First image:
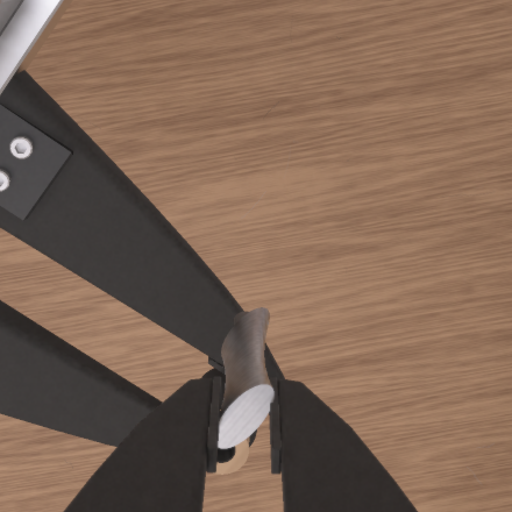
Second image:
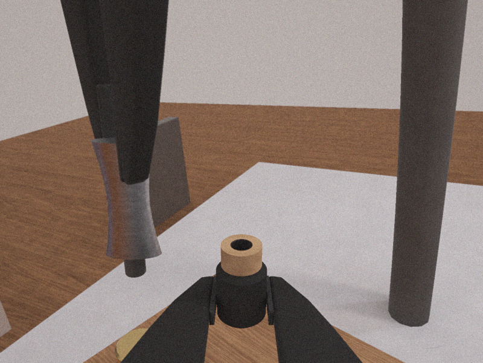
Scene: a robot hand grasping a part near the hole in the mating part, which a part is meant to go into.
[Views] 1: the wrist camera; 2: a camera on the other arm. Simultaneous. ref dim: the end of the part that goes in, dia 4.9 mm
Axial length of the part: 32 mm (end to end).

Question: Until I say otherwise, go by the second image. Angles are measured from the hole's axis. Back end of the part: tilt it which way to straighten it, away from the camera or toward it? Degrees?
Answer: Toward the camera, 2.0°

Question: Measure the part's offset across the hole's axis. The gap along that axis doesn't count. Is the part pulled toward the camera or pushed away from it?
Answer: pulled

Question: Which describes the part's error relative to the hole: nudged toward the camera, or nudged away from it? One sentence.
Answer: It's nudged toward the camera.

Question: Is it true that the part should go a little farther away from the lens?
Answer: Yes

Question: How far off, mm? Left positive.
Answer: 27.0 mm

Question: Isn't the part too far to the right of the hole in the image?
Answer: No

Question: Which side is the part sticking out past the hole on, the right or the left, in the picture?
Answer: left
